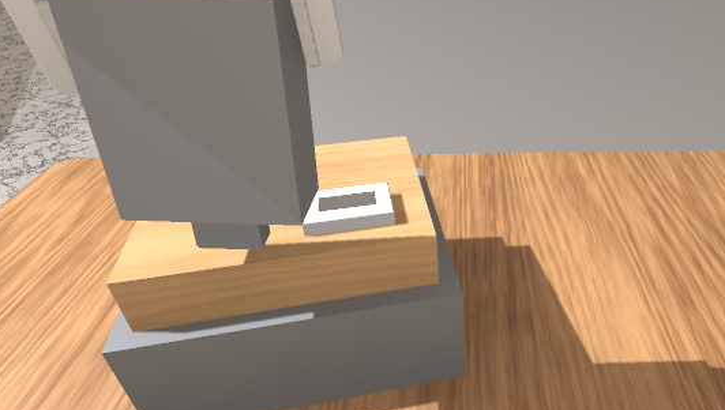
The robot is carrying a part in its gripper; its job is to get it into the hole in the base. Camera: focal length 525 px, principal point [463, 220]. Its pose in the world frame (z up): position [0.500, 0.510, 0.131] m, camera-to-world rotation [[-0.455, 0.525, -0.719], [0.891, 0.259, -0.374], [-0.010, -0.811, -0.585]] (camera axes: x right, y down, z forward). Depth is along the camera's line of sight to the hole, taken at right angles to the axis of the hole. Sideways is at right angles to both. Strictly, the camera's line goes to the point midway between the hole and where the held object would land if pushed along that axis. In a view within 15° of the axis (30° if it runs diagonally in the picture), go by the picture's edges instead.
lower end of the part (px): [235, 241]
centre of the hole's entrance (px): [347, 201]
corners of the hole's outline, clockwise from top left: [318, 198], [374, 190], [376, 204], [318, 211]
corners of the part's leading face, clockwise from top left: [209, 234], [269, 236], [261, 249], [199, 248]
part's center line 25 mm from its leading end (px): [213, 140]
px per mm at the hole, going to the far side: 2.1
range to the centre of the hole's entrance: 14.5 cm
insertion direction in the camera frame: [0.01, 0.81, 0.59]
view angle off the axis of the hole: 57°
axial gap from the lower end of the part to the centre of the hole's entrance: 3.7 mm
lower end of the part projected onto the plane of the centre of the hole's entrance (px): [239, 254]
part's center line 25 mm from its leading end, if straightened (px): [202, 144]
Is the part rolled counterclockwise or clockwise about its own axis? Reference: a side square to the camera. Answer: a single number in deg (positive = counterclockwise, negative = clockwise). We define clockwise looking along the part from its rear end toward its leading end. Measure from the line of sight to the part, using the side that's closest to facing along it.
-25
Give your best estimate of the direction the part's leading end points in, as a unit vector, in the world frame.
[0.10, -0.02, -0.99]
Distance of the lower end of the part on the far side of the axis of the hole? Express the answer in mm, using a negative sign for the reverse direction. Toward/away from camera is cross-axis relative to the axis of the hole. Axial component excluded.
-12.7
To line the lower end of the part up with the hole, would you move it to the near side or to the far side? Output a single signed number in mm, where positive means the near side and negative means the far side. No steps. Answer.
-12.7
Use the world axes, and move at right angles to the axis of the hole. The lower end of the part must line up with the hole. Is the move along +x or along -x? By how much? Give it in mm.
-x, 29.6 mm
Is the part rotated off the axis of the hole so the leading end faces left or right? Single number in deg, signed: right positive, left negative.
-5
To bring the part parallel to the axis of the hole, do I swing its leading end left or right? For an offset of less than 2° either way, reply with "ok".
right
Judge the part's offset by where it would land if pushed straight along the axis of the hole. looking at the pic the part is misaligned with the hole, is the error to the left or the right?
to the left
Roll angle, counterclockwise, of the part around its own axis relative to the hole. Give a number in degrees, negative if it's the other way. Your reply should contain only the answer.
-12
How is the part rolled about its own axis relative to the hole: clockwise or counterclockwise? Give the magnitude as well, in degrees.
clockwise, 12°
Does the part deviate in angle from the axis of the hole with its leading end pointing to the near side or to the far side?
near side
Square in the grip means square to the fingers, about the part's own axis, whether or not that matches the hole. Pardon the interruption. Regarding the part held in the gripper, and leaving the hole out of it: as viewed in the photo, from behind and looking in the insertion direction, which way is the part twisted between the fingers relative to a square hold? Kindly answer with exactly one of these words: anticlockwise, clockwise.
clockwise
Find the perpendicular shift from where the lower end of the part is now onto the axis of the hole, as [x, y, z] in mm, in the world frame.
[-29.6, 8.9, 0.0]
